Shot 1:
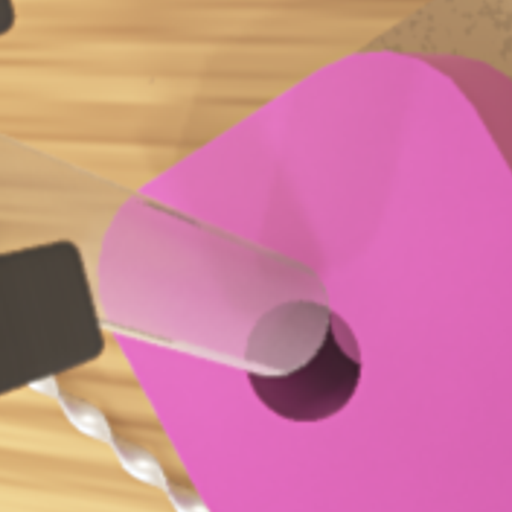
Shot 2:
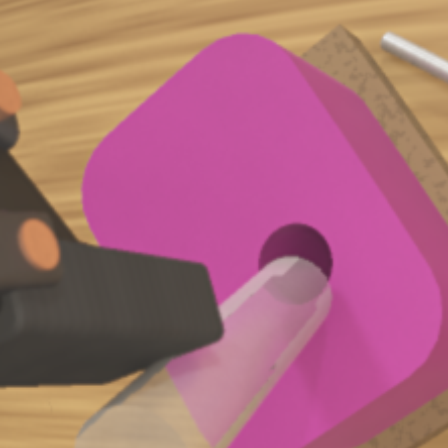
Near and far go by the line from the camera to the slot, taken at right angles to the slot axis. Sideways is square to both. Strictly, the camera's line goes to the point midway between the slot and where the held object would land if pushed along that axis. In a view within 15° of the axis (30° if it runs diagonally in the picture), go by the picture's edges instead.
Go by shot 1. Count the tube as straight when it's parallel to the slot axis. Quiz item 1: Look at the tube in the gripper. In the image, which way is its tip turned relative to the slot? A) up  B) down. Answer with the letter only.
B
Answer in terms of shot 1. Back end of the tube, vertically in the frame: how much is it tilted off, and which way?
21°, up
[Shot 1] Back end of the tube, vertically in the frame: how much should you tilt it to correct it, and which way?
21°, down
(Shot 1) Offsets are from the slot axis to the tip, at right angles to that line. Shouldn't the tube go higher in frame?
No
